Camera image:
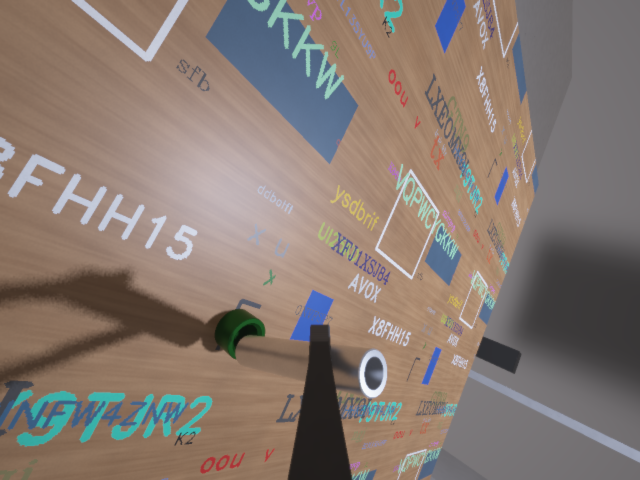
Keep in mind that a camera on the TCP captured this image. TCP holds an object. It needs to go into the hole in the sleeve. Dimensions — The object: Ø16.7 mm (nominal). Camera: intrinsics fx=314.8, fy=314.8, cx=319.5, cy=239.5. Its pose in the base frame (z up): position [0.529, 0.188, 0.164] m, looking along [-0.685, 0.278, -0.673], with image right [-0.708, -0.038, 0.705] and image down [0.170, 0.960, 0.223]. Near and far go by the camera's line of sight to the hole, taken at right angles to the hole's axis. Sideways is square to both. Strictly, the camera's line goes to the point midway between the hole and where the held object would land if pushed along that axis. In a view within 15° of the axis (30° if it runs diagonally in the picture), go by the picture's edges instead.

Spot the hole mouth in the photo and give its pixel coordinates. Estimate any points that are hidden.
(247, 339)

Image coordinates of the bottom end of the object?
(249, 350)

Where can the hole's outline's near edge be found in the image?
(239, 332)

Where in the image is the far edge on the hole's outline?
(255, 345)

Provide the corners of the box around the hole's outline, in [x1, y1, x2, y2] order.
[235, 326, 259, 352]

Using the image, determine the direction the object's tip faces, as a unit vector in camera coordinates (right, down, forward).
[-0.68, 0.16, 0.71]

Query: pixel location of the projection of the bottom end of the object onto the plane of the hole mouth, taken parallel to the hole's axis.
(233, 337)

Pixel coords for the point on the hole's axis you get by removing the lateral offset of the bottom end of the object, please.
(263, 351)

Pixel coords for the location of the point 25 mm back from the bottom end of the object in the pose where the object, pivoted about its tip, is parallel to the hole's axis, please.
(276, 373)

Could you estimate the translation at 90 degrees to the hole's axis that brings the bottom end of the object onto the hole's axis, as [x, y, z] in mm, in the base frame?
[-9.4, 5.0, 0.0]

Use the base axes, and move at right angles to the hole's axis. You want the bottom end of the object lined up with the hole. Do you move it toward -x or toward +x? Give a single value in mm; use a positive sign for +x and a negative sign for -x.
-9

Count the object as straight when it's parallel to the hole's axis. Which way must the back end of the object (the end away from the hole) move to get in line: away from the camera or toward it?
Away from the camera

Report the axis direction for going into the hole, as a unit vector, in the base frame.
[0.00, 0.00, -1.00]

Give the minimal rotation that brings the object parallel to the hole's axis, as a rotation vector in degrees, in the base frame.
[-22, 1, 0]

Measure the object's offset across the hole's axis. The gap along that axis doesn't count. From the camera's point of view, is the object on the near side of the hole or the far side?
The near side.

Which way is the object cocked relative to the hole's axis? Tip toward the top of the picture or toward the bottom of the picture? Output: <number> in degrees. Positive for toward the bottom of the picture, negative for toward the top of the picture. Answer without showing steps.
+14

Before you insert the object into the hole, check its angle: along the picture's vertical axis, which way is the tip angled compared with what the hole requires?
Down
